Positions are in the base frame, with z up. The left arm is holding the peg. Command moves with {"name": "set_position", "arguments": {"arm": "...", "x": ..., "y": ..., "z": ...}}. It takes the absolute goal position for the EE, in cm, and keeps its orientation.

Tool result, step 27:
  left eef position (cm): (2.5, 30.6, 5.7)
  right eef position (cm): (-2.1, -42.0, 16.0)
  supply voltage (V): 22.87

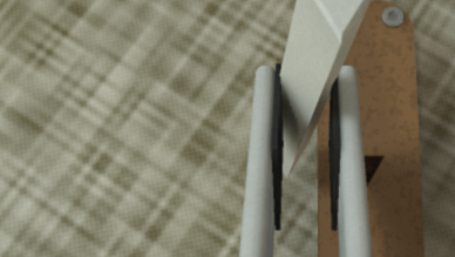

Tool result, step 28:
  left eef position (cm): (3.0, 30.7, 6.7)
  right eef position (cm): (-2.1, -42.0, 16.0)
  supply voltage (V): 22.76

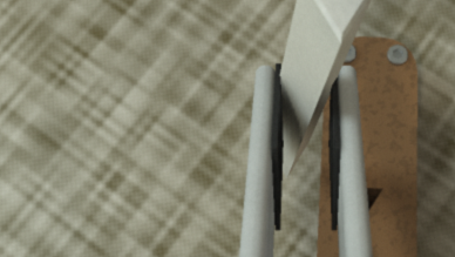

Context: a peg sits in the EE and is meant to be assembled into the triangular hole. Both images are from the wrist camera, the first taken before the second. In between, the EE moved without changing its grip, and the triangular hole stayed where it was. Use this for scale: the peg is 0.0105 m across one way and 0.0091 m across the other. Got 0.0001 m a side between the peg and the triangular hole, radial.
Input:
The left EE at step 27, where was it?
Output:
(2.5, 30.6, 5.7)
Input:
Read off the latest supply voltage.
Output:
22.76 V
